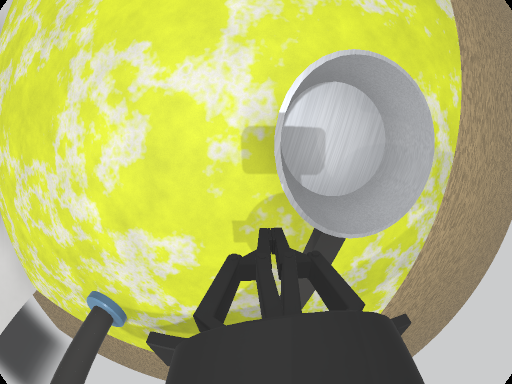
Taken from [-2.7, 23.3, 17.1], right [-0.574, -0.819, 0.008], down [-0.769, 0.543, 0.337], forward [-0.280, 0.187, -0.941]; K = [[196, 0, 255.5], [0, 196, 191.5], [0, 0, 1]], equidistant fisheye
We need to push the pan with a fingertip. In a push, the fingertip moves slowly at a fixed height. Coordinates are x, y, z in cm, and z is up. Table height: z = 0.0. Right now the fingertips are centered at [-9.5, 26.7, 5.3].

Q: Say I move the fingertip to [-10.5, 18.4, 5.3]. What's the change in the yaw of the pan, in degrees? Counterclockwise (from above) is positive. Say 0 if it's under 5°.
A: 26

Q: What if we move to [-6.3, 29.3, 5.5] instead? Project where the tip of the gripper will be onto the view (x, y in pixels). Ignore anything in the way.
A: [213, 222]

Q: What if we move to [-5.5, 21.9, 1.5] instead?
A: [289, 143]

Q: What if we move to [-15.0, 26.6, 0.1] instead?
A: [295, 243]
